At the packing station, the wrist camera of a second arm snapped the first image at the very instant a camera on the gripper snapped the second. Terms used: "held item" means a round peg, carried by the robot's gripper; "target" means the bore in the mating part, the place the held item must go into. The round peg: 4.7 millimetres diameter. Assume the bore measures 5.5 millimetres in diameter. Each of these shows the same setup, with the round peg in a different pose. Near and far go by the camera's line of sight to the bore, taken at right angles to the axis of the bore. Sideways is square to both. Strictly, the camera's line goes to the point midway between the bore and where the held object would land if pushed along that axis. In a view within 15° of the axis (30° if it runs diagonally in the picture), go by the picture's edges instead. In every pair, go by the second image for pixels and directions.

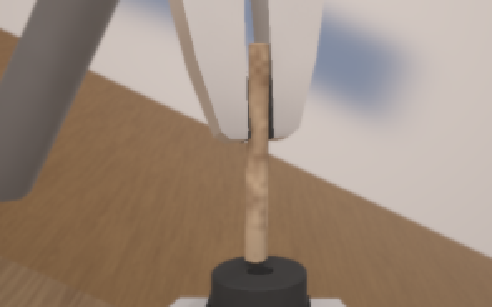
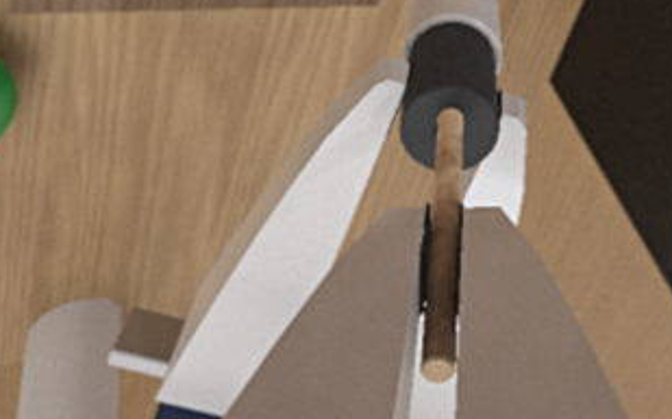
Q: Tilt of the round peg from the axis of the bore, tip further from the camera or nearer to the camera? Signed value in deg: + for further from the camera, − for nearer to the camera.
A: -2.2

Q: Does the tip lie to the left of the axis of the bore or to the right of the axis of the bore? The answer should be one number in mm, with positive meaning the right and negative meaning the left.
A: +0.2

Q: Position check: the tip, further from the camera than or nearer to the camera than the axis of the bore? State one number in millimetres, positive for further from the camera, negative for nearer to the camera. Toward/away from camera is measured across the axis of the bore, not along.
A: -3.8
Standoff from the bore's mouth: 0.9 mm

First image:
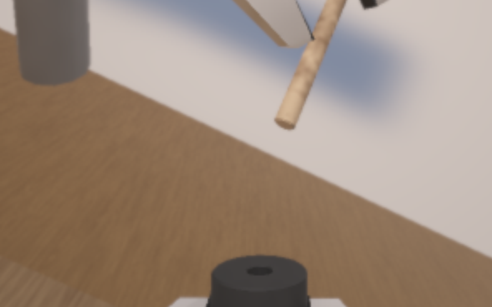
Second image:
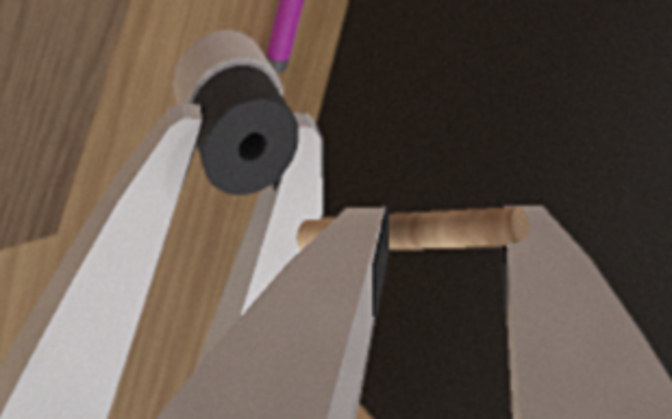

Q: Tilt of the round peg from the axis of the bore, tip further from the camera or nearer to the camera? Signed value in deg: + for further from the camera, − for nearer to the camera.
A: +7.5

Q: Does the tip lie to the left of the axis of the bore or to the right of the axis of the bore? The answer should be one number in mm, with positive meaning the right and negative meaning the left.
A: +1.8

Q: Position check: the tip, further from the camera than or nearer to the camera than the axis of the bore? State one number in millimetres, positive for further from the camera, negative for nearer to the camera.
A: +5.2
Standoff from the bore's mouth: 29.2 mm

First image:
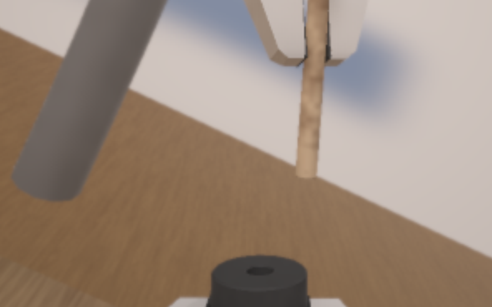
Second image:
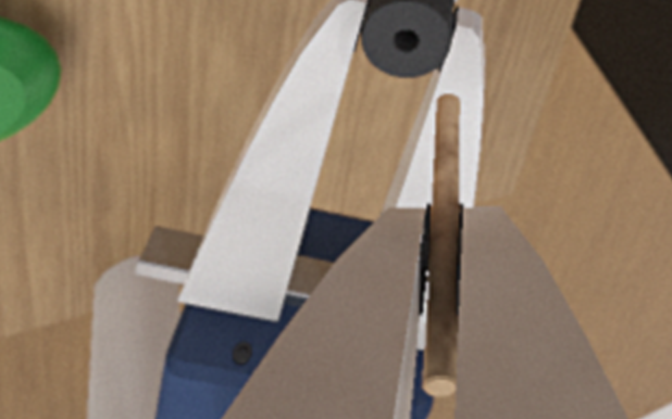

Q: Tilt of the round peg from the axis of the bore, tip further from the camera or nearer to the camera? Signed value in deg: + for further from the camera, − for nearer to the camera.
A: -9.4

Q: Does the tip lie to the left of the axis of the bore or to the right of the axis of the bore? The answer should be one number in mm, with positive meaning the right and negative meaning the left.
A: +9.7
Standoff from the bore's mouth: 18.1 mm

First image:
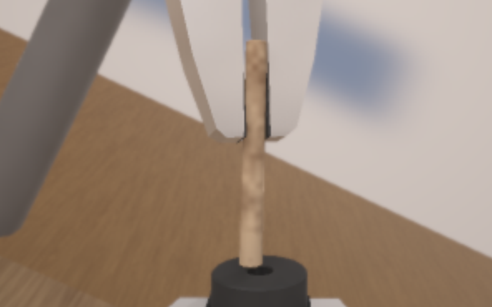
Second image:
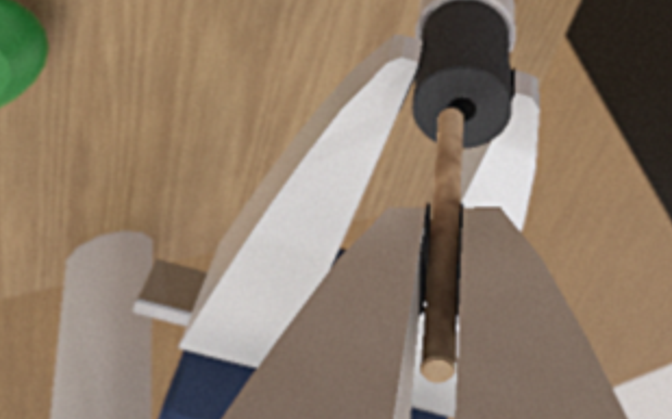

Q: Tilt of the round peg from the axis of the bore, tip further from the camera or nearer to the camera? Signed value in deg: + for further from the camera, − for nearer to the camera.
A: +1.6

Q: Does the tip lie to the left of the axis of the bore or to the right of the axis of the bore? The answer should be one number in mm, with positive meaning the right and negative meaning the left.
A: -2.1

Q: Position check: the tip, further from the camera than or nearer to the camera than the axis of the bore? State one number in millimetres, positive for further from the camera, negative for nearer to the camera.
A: +0.7
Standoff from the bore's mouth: 1.4 mm
